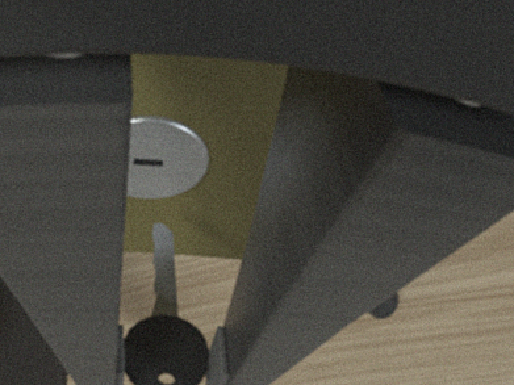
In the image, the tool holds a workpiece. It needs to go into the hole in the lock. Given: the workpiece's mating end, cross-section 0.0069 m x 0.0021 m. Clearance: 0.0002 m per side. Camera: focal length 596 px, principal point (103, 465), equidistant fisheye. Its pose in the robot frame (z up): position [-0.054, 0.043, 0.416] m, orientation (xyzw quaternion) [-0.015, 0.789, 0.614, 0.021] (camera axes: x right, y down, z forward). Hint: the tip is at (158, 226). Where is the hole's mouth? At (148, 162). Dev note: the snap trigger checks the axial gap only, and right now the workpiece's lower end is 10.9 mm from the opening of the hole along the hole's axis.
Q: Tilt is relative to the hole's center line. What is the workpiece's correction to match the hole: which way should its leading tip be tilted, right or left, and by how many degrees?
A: Right, 3 degrees
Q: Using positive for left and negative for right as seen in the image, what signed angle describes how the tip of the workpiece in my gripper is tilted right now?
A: 3°
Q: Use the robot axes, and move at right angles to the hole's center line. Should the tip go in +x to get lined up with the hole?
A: Yes
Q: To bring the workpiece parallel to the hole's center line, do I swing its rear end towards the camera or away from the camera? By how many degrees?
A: 3° away
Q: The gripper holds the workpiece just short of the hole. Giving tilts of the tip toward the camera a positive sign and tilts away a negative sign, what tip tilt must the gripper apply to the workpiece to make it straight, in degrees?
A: +3°
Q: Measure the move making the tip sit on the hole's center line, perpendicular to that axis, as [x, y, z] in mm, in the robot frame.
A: [3.5, -12.9, 0.0]
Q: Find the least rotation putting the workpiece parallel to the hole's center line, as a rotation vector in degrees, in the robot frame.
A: [-3, 3, 0]
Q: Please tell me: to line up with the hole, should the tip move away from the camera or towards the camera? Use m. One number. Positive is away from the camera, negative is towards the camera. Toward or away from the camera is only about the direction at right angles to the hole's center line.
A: -0.0131
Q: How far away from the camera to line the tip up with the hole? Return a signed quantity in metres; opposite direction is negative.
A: -0.0131
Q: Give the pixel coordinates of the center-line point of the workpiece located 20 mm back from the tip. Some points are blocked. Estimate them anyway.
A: (161, 287)
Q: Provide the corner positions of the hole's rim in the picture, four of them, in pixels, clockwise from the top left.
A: (133, 158), (163, 160), (162, 166), (133, 164)
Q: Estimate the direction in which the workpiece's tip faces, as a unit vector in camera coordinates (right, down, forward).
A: [0.00, -0.95, 0.30]
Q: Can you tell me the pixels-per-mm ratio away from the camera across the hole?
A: 2.6
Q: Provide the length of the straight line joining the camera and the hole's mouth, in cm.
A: 15.7 cm
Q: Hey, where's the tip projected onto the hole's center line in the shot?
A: (147, 194)
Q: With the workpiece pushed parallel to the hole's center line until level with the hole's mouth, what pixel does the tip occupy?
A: (158, 194)
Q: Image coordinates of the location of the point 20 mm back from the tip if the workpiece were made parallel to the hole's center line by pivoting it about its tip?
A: (157, 290)
